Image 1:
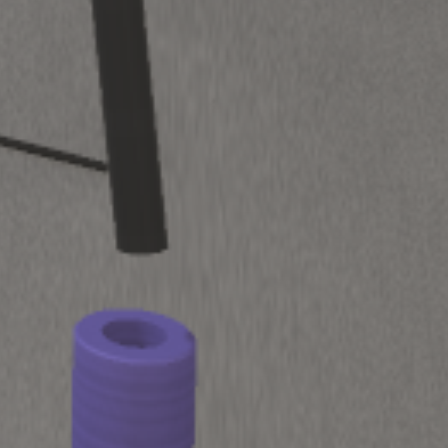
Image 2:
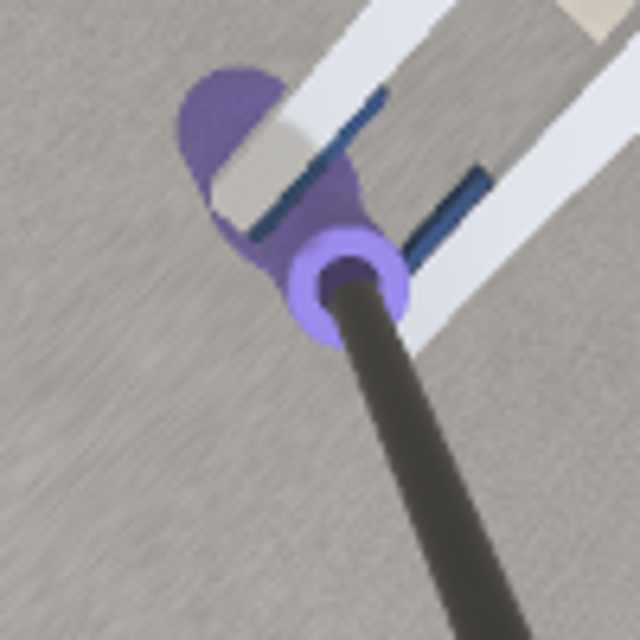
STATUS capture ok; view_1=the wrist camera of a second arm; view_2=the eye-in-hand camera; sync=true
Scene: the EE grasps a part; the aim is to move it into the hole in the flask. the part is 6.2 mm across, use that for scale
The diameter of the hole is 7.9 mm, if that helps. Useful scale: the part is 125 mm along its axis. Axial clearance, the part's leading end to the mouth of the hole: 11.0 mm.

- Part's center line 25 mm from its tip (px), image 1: (121, 43)
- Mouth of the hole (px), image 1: (134, 333)
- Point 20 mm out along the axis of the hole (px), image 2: (374, 325)
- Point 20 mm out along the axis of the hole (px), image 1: (138, 176)
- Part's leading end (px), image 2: (357, 305)
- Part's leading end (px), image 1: (142, 247)
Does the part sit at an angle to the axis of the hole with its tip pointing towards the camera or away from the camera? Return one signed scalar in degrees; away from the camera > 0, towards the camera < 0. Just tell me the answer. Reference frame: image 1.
-5
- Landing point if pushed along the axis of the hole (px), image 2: (343, 285)
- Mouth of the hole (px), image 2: (348, 288)
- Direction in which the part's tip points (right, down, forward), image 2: [-0.01, -0.16, 0.99]
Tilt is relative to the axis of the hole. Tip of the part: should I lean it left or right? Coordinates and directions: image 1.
Left.
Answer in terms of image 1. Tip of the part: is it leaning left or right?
Right.
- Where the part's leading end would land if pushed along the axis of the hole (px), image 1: (140, 332)
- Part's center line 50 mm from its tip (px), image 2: (434, 493)
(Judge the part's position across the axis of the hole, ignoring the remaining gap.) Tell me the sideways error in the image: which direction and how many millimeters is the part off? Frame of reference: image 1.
Right, 0.7 mm
